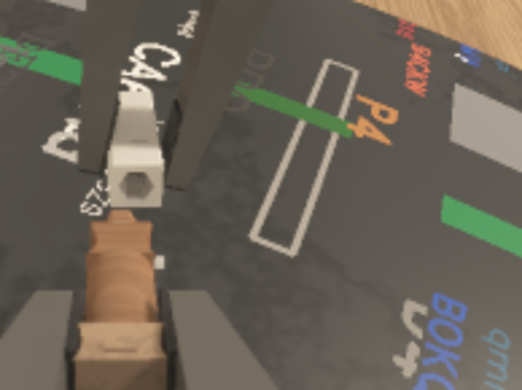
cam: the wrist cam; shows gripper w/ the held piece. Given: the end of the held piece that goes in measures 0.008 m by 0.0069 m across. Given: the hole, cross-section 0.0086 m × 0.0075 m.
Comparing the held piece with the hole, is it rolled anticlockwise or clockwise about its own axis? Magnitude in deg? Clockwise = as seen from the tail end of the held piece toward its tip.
Anticlockwise, 1°

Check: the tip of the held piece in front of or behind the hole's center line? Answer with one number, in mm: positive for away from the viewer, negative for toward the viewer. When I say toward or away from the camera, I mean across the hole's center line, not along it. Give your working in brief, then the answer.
Tip at (120, 224), hole at (136, 186)
Gap along the axis ≈ 9.5 mm
Pushed straight in, it lands at (119, 203)
Its miss has a component of 15.8 px away from the viewer
Scale that way ≈ 3.6 px/mm
Offset = 15.8 / 3.6 = 4.4 mm
Answer: 4.4

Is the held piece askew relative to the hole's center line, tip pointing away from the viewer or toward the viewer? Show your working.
If it were straight, the held piece would be seen about 32° from end-on
It's seen about 19° from end-on
Its tail end leans 32 - 19 = 13° toward the viewer, so its tip points away from the viewer
Answer: Away

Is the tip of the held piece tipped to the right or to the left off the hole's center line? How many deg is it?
0°

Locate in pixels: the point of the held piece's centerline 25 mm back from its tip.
(120, 265)

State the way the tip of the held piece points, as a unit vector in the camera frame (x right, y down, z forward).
[0.00, -0.39, 0.92]

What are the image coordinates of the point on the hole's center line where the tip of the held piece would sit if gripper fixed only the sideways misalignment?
(137, 206)
